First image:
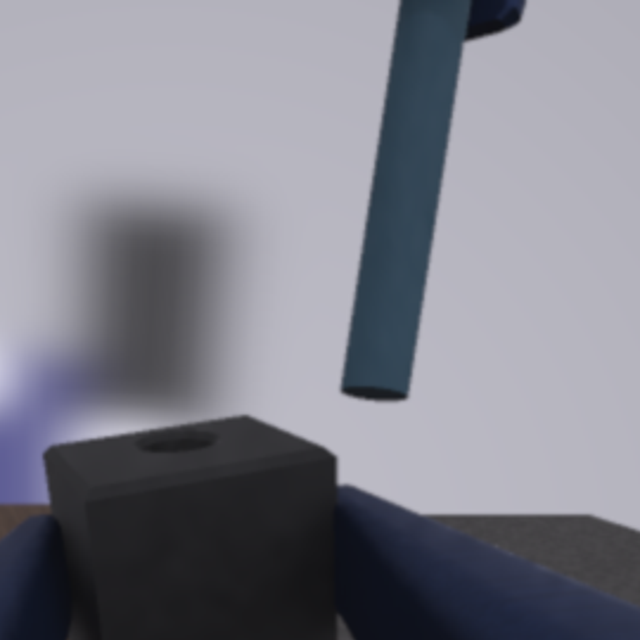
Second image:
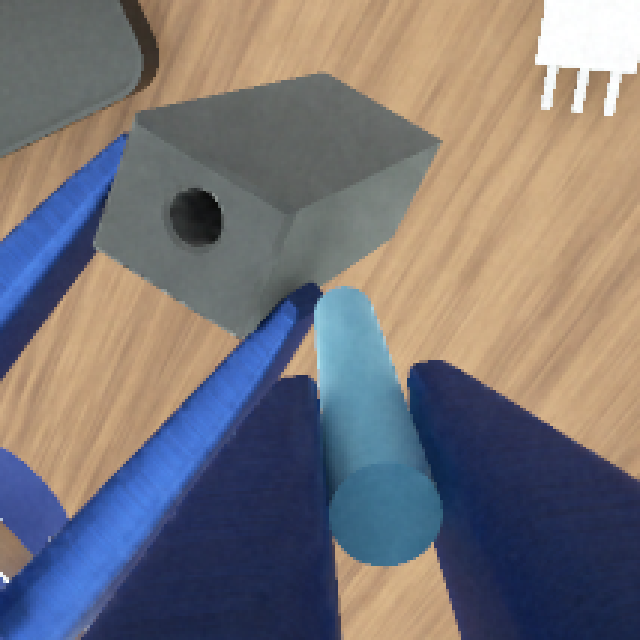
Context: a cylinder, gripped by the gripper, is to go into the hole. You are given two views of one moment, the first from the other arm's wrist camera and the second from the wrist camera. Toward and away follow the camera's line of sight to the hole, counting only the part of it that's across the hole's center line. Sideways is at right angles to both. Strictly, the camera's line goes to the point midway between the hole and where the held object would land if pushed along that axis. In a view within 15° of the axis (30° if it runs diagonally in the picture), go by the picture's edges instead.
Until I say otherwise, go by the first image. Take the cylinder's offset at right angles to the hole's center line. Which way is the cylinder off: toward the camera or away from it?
Away from the camera, 14 mm.
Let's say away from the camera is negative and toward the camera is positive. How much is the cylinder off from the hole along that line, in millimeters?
-14 mm
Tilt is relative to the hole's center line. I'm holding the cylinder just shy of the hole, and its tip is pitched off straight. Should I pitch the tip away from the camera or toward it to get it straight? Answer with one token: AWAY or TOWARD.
AWAY
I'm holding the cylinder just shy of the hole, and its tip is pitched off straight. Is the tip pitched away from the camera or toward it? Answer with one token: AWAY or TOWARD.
TOWARD
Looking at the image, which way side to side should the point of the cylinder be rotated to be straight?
Right
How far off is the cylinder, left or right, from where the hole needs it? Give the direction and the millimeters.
29 mm right
